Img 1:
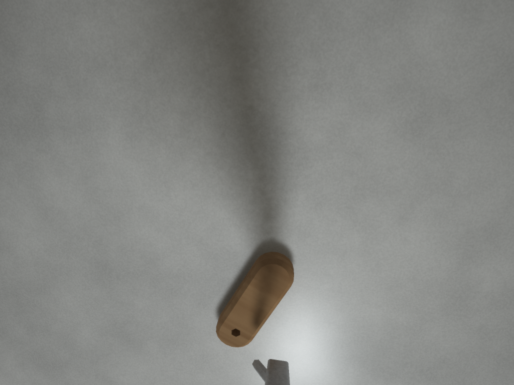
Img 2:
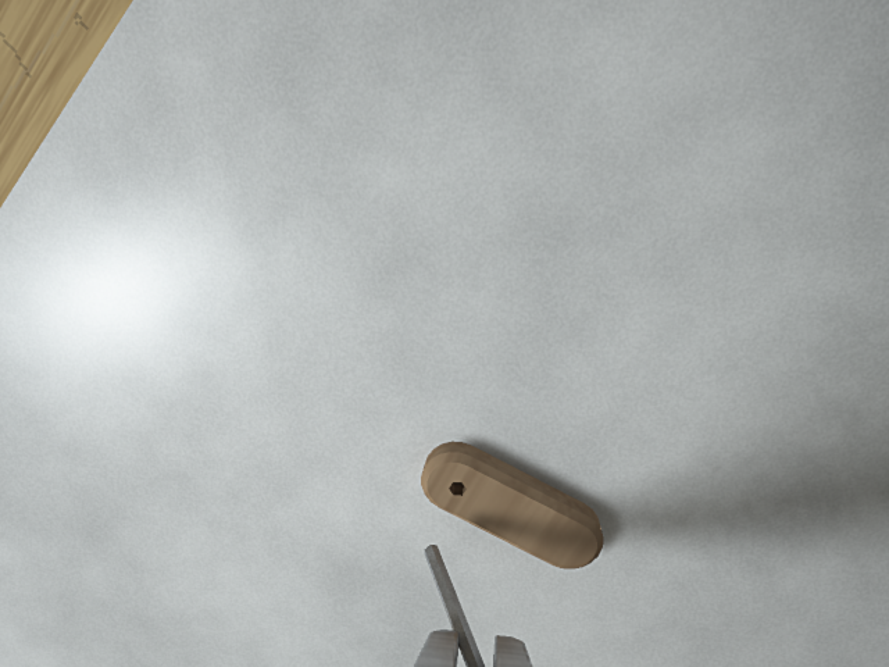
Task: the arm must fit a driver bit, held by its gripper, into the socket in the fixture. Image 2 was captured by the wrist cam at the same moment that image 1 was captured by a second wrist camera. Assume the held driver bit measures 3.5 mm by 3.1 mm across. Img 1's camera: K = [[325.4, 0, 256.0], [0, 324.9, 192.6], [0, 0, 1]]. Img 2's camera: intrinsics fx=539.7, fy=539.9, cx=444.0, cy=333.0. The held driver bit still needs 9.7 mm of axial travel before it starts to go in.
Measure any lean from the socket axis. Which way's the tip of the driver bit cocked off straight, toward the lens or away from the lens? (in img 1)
Away
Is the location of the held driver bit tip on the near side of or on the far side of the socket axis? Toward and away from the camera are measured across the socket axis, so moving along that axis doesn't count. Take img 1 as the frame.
far side
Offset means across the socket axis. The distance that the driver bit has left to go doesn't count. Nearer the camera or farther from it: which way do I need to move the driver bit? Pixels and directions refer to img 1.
Nearer the camera.
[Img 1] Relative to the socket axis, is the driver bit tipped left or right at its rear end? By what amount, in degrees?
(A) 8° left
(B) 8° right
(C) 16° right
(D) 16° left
C
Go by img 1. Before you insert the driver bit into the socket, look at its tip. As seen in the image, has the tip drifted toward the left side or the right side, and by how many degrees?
The left side, 16 degrees
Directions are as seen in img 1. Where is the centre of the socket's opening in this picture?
(235, 332)
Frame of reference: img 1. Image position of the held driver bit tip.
(256, 363)
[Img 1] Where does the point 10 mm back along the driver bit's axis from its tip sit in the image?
(263, 372)
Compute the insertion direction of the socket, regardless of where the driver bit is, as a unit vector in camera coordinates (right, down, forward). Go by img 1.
[0.09, -0.29, 0.95]
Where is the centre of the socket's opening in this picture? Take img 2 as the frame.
(457, 488)
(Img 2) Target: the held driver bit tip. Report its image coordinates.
(430, 548)
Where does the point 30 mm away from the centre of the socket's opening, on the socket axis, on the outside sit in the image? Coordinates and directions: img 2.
(443, 579)
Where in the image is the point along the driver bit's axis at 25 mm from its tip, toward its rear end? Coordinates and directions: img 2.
(473, 659)
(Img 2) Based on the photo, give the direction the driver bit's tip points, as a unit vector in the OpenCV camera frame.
[-0.35, -0.57, 0.74]
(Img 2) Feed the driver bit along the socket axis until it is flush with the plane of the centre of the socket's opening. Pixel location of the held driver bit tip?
(435, 522)
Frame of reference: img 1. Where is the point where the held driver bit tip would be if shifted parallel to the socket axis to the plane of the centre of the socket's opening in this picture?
(258, 345)
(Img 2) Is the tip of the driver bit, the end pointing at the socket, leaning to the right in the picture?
No
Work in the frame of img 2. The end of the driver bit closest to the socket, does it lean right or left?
It leans left.
